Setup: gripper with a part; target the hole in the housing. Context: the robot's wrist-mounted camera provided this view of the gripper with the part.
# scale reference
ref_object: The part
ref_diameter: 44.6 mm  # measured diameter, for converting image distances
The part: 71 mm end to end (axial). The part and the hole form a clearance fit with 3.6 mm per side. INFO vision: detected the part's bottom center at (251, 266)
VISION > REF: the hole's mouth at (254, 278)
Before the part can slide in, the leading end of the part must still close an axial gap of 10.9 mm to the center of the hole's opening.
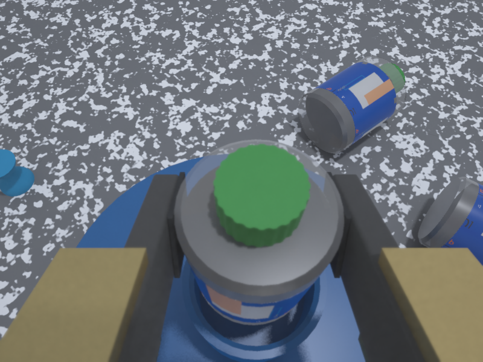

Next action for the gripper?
It's lined up and straight, so push it straight in.

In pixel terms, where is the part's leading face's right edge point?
(302, 266)

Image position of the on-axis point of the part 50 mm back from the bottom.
(257, 218)

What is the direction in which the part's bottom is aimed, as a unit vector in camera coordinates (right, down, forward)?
[0.00, 0.48, 0.88]

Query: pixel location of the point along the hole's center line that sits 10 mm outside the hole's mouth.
(255, 272)

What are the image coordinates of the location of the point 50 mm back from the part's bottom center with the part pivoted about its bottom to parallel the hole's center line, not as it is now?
(258, 218)

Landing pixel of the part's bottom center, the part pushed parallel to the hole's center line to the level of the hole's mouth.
(250, 273)

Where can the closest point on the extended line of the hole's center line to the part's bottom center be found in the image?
(255, 272)
